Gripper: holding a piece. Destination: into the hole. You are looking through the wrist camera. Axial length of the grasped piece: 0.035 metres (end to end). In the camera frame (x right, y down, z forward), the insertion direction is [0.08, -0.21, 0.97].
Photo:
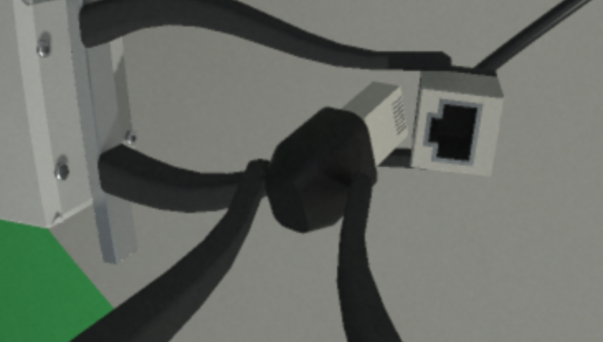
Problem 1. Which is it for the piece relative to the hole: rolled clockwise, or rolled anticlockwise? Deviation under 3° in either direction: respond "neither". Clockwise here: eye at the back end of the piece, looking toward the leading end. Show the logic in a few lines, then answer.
Across its leading end, its midline runs from [387, 82] to [395, 131]
Matched to the hole, that would run from [391, 84] to [391, 129]
So it's rolled about 11° anticlockwise
So: anticlockwise

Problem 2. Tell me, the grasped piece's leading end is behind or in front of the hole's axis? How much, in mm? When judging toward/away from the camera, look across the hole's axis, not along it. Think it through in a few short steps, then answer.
Leading end at [391, 107], hole at [456, 132]
Gap along the axis ≈ 4.8 mm
Pushed straight in, it lands at [392, 100]
Its miss has a component of 30.8 px toward the viewer
Scale that way ≈ 4.49 px/mm
Offset = 30.8 / 4.49 = 6.9 mm
So: in front, 6.9 mm

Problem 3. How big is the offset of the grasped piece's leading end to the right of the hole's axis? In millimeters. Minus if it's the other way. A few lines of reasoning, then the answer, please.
Leading end at [391, 107], hole at [456, 132]
Gap along the axis ≈ 4.8 mm
Pushed straight in, it lands at [392, 100]
Its miss has a component of 64.9 px to the left
Scale that way ≈ 4.72 px/mm
Offset = 64.9 / 4.72 = 13.8 mm
So: -13.8

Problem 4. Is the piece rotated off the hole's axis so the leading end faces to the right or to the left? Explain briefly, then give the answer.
Leading end at [391, 107]
30 mm back along its center line: [301, 189]
If it were straight, that would be at [382, 160]
The difference has a component of 84.7 px to the left
At about 5.72 px/mm, that's 84.7 / 5.72 = 14.8 mm
Its back end leans asin(14.8 / 30) = 30° that way, so its leading end points to the right
So: right

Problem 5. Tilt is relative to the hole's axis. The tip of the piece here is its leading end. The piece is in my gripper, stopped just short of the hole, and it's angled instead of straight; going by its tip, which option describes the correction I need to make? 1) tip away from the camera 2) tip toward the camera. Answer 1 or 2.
1

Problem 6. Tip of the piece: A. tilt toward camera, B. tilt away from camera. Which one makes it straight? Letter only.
B
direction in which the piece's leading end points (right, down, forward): [0.56, -0.43, 0.71]
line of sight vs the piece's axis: 47°
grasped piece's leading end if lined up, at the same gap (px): [457, 140]
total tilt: 34°
